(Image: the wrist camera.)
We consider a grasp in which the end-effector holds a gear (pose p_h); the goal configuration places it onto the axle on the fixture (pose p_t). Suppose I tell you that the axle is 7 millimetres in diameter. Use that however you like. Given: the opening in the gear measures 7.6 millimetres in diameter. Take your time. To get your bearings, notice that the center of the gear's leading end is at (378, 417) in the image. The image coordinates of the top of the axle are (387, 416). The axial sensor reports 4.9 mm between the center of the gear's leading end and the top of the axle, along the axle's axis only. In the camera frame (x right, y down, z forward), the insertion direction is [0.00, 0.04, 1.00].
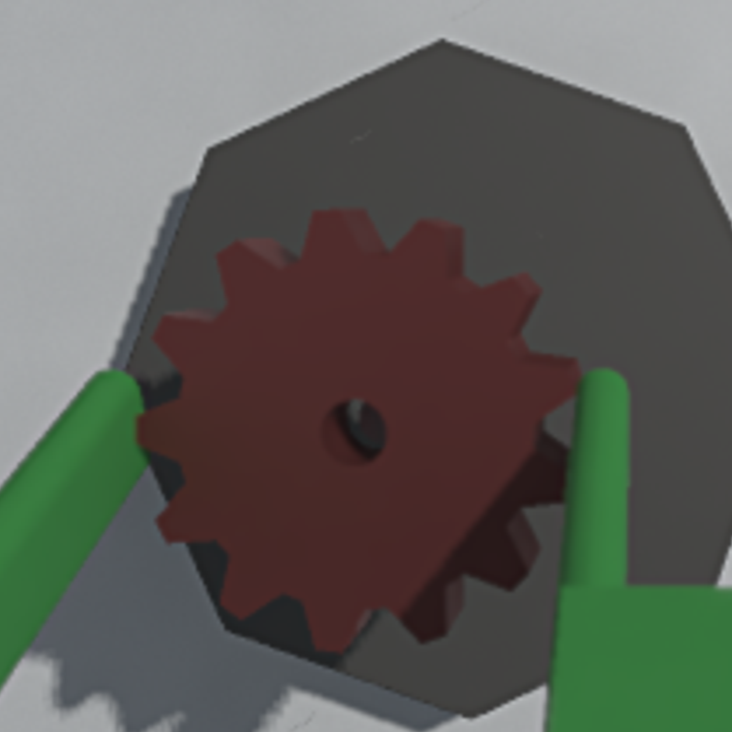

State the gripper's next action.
Swing the gear's tail end 3 deg to the right and 6 deg toward the top of the picture, pivoting on its leading end. Then guide it straight on.
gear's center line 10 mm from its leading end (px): (356, 431)
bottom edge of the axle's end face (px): (386, 445)
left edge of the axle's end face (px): (358, 416)
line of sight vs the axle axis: 12 deg
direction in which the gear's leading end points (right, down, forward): [0.04, -0.06, 1.00]
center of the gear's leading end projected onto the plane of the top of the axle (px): (386, 415)
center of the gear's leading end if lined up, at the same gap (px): (378, 419)
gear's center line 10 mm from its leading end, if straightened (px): (360, 422)
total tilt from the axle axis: 6 deg
